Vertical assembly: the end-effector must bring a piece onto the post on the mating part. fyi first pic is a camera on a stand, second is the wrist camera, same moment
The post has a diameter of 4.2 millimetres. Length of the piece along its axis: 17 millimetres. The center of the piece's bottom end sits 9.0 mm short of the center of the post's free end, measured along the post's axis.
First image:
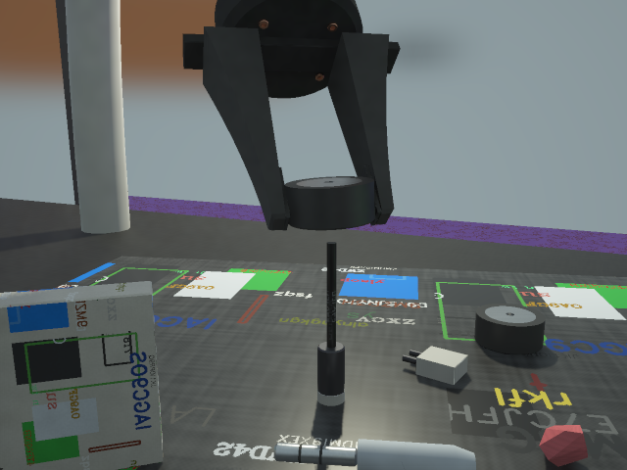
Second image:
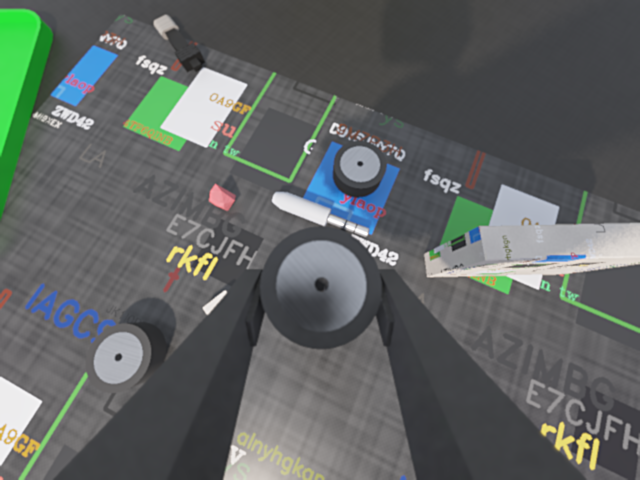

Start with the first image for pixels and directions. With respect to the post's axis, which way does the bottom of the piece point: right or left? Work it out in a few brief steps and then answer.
Bottom at [331, 221]
10 mm back along its center line: [330, 197]
If it were straight, that would be at [331, 197]
The difference has a component of 1.3 px left
At about 2.4 px/mm, that's 1.3 / 2.4 = 0.5 mm
Its back end leans asin(0.5 / 10) = 3° that way, so its bottom points right
Final answer: right

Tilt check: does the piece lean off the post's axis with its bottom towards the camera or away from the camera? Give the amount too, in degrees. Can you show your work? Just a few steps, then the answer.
If it were straight, the piece would be seen about 79° from end-on
It's seen about 79° from end-on
Its back end leans 79 - 79 = 0°
Final answer: 0 degrees

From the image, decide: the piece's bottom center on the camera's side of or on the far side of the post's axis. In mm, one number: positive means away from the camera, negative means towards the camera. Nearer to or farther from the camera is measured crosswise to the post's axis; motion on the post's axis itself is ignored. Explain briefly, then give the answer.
Bottom at [331, 221], post at [331, 242]
Gap along the axis ≈ 9.0 mm
Pushed straight on, it lands at [331, 242]
Its miss has a component of 0.7 px away from the camera
Scale that way ≈ 0.52 px/mm
Offset = 0.7 / 0.52 = 1.3 mm
Final answer: 1.3
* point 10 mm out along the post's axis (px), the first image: [331, 219]
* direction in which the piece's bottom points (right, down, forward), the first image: [0.05, 0.97, 0.23]
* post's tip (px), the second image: [319, 286]
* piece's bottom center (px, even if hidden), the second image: [318, 288]
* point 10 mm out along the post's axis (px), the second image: [319, 284]
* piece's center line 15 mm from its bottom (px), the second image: [321, 284]
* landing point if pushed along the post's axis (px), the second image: [319, 289]
